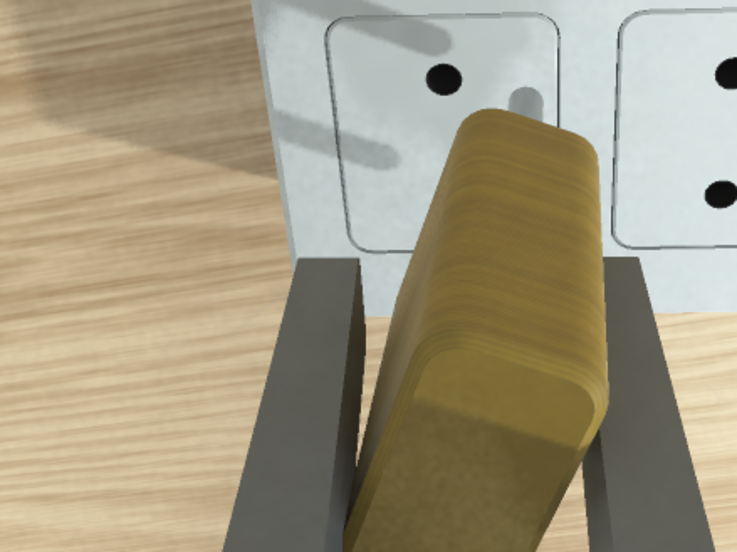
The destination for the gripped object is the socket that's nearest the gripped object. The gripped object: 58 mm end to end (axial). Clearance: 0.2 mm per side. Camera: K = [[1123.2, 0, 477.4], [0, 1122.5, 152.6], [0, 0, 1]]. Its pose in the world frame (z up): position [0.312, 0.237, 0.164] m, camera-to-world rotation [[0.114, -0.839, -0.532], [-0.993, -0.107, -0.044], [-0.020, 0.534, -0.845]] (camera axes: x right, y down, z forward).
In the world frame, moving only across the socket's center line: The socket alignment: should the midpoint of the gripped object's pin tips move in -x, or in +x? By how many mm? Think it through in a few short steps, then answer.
Move right ≈ -7.2 mm, along [0.07, -1.00, 0.00]
Move away from the camera ≈ 2.1 mm, along [-1.00, -0.07, 0.00]
x: -7.2 × 0.07 + 2.1 × -1.0 = -2.6 mm
Final answer: 2.6 mm -x

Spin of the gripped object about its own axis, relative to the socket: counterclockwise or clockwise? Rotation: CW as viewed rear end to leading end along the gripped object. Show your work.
Across its leading end, its midline runs from (486, 158) to (516, 168)
Matched to the socket, that would run from (485, 163) to (517, 164)
So it's rolled about 20° clockwise
Final answer: Clockwise

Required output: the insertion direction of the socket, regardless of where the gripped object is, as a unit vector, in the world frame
[0.00, 0.00, -1.00]

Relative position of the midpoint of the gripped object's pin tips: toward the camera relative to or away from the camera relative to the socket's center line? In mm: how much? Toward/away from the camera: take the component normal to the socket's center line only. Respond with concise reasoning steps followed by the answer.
Leading end at (501, 163), socket at (447, 141)
Gap along the axis ≈ 8.4 mm
Pushed straight in, it lands at (501, 130)
Its miss has a component of 13.6 px toward the camera
Scale that way ≈ 6.32 px/mm
Offset = 13.6 / 6.32 = 2.2 mm
Final answer: 2.2 mm toward

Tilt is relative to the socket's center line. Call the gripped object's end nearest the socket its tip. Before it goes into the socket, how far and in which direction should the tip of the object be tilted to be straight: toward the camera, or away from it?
4° toward the camera

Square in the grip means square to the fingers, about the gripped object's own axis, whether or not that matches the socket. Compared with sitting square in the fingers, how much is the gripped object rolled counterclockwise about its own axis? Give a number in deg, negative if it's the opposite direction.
-18

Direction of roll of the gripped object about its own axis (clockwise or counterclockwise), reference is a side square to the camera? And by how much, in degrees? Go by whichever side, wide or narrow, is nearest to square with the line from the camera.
13° clockwise

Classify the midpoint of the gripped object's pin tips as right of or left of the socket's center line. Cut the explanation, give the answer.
Right

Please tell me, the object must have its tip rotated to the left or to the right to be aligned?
To the left.

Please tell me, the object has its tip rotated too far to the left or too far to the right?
Too far to the right.
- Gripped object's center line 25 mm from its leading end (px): (488, 273)
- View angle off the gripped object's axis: 29°
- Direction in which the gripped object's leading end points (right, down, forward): [0.07, -0.47, 0.88]
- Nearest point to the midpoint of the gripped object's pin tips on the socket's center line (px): (444, 175)
